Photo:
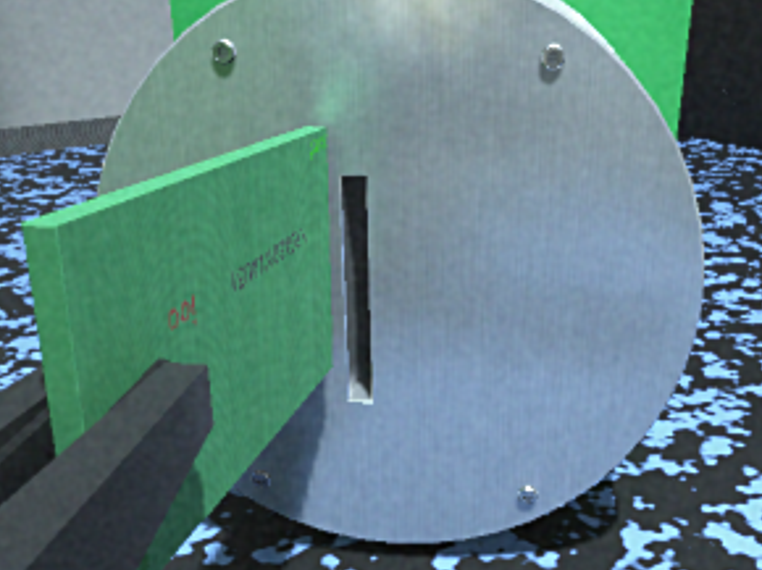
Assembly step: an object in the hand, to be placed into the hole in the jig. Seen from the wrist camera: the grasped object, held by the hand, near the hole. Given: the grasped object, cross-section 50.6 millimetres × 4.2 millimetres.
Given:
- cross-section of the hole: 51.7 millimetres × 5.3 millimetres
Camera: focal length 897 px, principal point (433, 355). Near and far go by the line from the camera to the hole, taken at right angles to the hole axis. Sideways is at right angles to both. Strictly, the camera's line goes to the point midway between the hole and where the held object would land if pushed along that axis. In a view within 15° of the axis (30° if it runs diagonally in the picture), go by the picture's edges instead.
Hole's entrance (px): (357, 295)
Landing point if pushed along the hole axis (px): (325, 244)
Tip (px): (320, 251)
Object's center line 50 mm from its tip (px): (221, 327)
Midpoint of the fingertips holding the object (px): (140, 385)
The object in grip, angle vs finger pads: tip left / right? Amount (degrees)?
Right, 6°
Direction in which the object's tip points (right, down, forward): [0.20, -0.35, 0.92]
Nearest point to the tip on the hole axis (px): (353, 303)
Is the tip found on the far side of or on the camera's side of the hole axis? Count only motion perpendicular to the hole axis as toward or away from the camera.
Camera's side
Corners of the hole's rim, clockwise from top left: (340, 176), (366, 177), (371, 401), (349, 400)
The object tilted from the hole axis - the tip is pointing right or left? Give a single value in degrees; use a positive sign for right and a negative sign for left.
7
